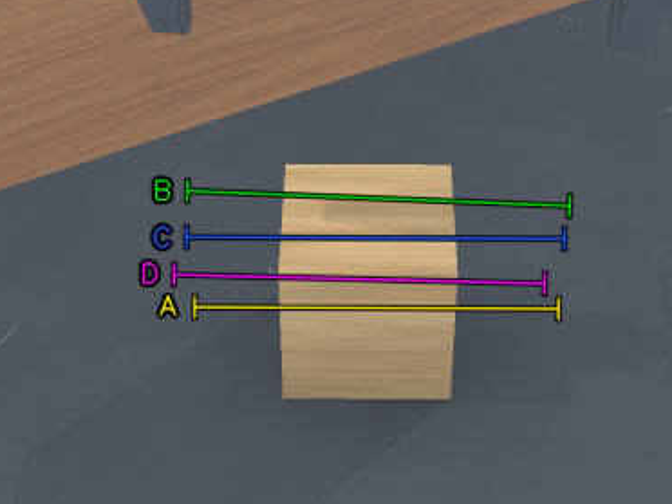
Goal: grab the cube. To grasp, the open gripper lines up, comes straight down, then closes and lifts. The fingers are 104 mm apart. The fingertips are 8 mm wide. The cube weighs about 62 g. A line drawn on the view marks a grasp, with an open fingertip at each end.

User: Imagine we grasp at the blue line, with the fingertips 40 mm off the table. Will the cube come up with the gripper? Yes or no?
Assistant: Yes
